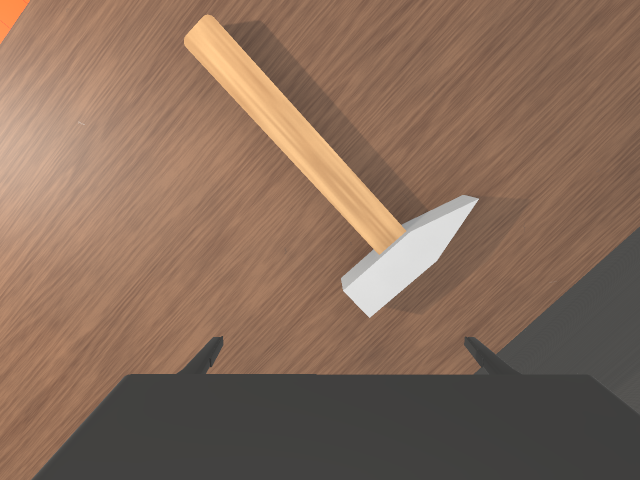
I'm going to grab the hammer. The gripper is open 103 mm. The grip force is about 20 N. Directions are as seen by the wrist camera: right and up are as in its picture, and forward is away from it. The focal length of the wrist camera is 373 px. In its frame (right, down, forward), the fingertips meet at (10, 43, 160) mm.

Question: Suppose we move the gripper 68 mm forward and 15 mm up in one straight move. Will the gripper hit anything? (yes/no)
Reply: no
